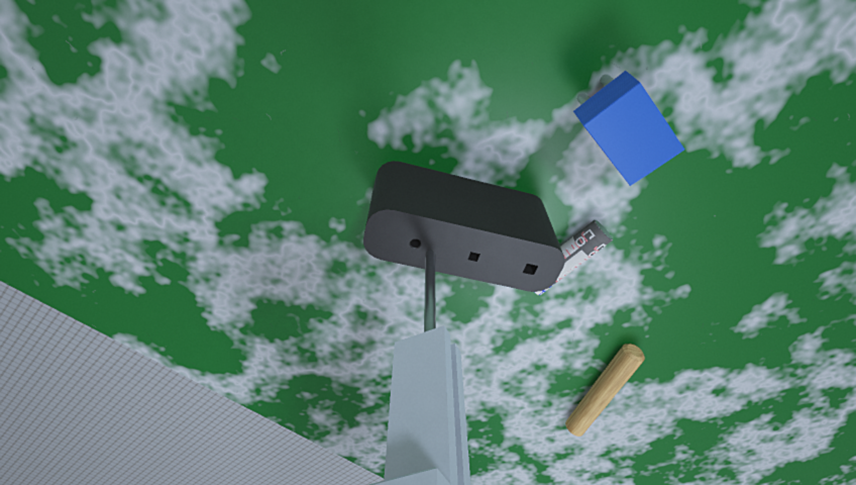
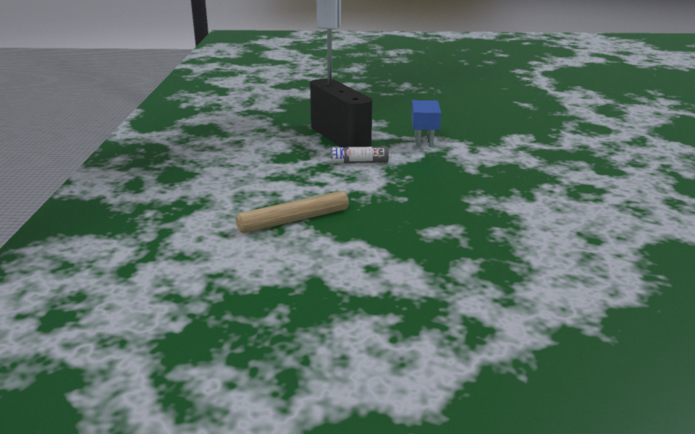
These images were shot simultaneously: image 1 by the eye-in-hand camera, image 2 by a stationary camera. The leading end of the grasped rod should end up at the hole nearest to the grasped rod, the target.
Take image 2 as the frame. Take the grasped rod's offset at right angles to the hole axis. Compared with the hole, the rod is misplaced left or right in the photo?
Right

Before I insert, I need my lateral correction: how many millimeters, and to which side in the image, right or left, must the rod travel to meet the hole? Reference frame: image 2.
2 mm, left

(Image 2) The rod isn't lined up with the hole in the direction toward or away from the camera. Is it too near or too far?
Too near
